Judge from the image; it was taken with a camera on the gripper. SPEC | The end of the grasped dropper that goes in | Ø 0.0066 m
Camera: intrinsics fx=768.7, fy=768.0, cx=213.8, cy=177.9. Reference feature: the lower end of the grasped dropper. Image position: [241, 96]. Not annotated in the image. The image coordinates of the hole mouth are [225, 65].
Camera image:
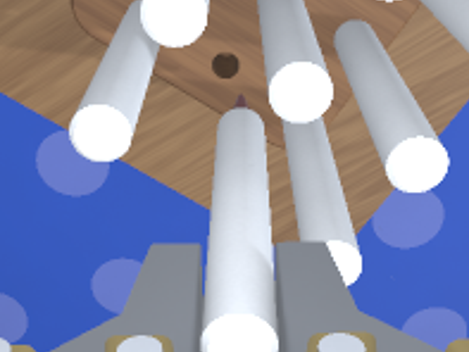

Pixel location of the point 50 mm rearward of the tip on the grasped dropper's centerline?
[240, 195]

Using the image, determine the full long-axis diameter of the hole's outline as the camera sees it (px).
28 px

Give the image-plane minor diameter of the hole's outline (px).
27 px

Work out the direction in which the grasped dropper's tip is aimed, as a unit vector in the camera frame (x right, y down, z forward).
[0.03, -0.44, 0.90]

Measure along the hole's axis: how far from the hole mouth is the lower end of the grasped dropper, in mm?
14 mm

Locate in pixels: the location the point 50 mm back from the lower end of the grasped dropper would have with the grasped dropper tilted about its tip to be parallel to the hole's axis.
[243, 197]

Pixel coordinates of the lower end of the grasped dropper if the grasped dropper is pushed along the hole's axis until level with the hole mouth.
[240, 76]

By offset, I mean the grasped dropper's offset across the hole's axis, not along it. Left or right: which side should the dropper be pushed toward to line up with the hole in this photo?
left

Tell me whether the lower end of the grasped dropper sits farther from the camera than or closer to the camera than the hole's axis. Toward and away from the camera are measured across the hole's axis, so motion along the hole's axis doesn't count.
farther

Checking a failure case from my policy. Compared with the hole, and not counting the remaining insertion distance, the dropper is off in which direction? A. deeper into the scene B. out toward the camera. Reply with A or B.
A

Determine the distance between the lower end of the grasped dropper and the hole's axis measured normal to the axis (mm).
5 mm
